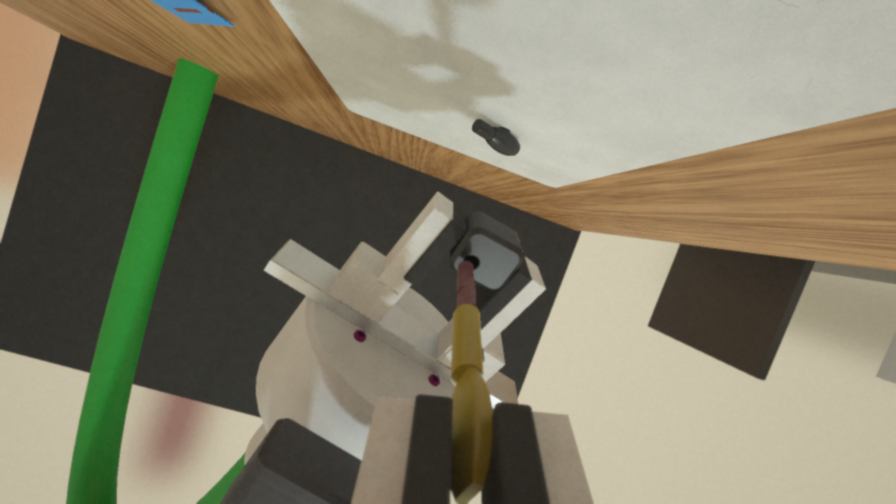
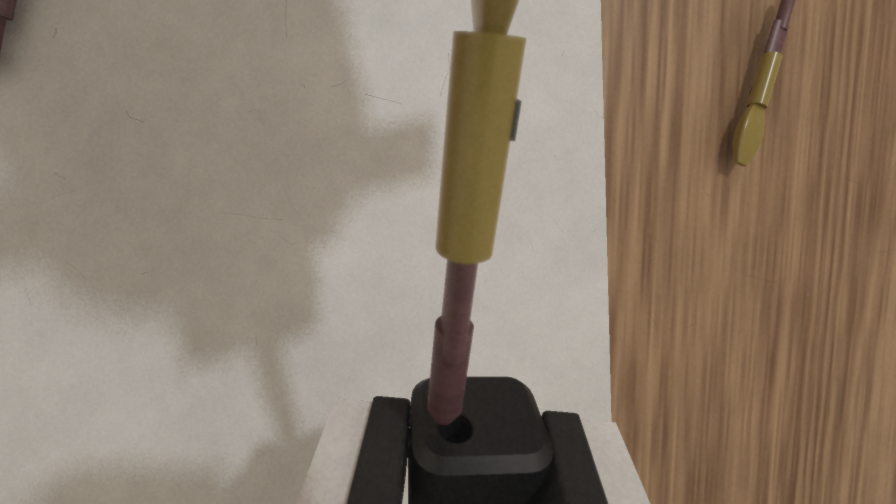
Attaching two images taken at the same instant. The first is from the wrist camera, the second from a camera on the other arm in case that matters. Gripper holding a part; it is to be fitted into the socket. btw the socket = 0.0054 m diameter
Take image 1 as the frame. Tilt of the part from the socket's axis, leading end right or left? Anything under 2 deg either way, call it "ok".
ok
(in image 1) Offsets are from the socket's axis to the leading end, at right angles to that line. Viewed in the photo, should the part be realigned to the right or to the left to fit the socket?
Right
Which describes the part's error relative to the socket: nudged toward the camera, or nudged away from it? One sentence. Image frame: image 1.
It's nudged toward the camera.
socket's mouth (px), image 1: x=471, y=262
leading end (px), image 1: x=465, y=264
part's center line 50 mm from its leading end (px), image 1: x=467, y=375
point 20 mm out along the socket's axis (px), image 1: x=472, y=295
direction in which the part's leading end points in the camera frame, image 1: [0.03, -0.45, 0.89]
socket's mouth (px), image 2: x=455, y=426
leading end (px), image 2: x=443, y=417
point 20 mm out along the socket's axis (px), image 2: x=470, y=321
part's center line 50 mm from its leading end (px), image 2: x=488, y=40
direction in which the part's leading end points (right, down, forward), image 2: [-0.09, 0.89, 0.45]
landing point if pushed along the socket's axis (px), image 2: x=442, y=429
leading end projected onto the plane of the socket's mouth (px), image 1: x=465, y=260
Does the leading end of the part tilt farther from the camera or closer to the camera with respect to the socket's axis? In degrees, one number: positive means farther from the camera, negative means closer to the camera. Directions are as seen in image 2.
0
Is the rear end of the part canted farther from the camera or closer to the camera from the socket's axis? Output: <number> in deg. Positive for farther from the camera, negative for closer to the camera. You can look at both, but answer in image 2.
0
